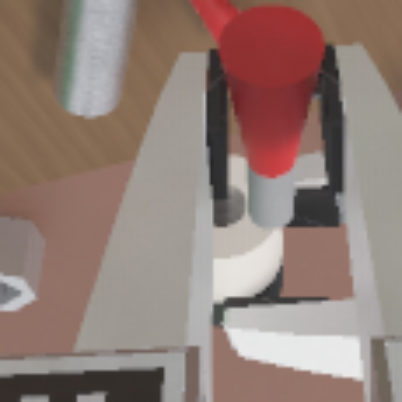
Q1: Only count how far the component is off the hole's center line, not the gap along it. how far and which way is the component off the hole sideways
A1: 7.2 mm right

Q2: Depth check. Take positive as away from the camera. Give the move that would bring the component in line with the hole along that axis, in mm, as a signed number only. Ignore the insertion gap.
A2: +6.7

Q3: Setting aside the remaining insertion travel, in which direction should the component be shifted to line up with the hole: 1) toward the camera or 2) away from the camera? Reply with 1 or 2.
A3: 2
